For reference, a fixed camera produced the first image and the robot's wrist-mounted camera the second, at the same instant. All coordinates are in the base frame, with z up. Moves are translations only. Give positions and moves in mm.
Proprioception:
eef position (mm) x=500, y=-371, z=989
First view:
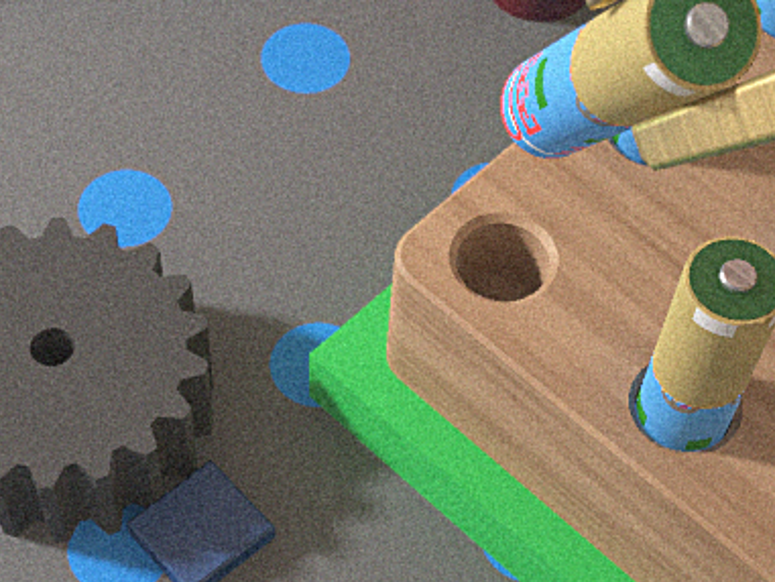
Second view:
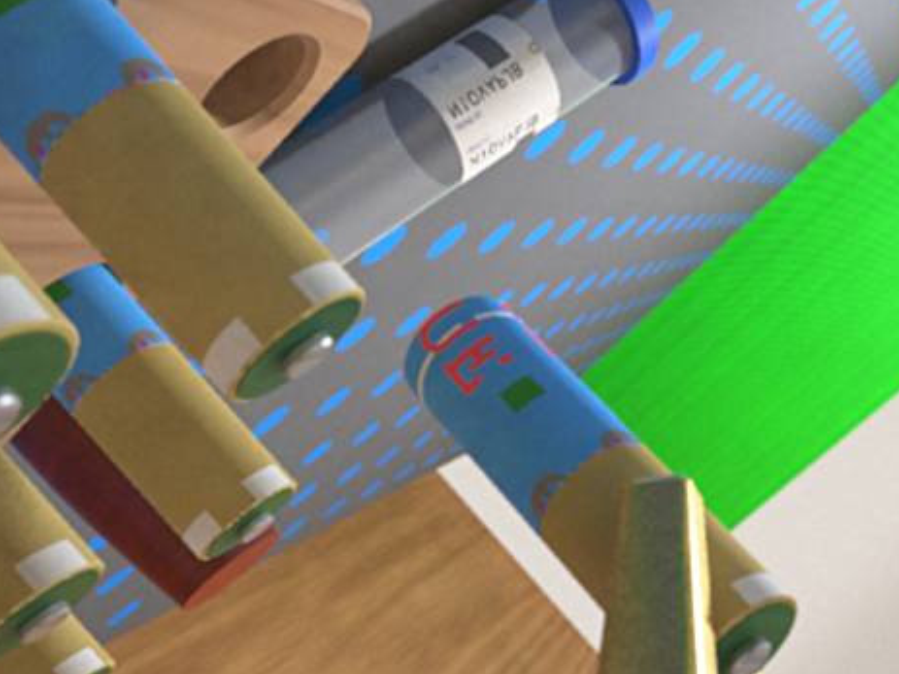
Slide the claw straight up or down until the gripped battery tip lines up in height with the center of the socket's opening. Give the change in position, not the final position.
x=0, y=0, z=-37
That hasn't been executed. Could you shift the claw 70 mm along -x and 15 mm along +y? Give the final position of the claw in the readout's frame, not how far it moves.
x=430, y=-356, z=989
